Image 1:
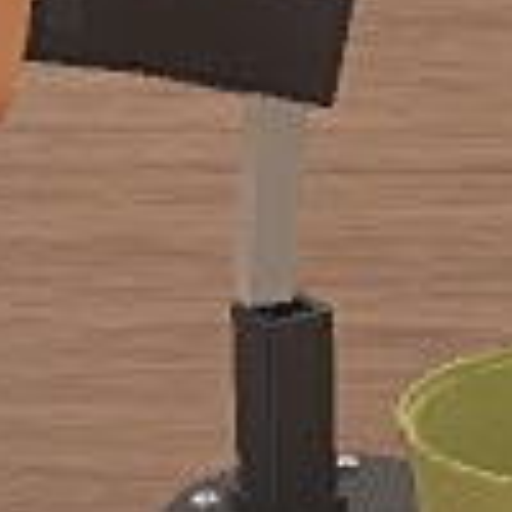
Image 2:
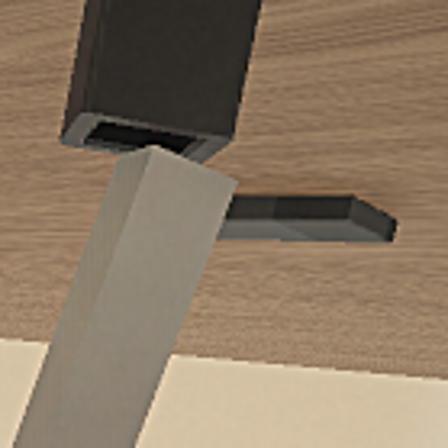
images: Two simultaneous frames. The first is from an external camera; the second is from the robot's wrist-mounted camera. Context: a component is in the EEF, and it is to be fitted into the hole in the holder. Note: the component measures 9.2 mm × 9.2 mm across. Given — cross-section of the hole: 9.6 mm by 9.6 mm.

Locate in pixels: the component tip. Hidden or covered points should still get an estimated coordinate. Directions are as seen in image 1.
(262, 292)
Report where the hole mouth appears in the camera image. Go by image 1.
(282, 306)
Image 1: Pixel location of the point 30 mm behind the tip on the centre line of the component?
(273, 149)
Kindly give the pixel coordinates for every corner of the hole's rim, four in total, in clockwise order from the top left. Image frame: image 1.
(247, 304), (290, 294), (316, 308), (273, 319)
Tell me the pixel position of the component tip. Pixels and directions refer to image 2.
(176, 167)
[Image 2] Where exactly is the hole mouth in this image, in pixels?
(141, 141)
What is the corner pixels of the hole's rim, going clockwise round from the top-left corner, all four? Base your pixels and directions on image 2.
(103, 122), (201, 140), (177, 159), (86, 143)
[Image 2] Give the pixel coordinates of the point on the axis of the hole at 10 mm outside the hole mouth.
(121, 245)
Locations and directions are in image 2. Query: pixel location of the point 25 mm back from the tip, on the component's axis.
(84, 413)
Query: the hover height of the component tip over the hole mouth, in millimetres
2.3 mm
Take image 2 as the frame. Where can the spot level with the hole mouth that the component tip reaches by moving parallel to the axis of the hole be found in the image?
(181, 143)
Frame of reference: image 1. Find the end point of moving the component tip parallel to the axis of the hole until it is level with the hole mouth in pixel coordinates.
(262, 303)
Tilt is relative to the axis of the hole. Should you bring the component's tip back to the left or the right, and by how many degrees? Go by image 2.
The left, 9.7°
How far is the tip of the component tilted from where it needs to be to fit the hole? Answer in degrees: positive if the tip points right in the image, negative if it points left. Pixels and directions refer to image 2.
+9.7°
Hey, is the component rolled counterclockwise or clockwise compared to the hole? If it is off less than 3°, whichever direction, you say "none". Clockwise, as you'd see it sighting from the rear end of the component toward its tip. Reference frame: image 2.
Clockwise
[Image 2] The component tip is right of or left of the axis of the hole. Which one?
Right
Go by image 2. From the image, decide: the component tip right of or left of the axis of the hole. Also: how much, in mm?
Right, 3.9 mm
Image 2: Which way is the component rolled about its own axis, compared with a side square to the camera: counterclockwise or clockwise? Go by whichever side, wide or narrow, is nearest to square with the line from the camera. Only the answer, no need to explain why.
Clockwise
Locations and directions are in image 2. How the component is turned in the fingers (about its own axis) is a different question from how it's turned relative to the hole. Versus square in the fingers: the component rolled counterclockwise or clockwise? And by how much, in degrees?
Clockwise, 10.7°
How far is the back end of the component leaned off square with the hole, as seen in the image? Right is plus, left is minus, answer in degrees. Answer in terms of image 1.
5.6°
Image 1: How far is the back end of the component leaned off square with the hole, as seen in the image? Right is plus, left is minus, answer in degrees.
5.6°
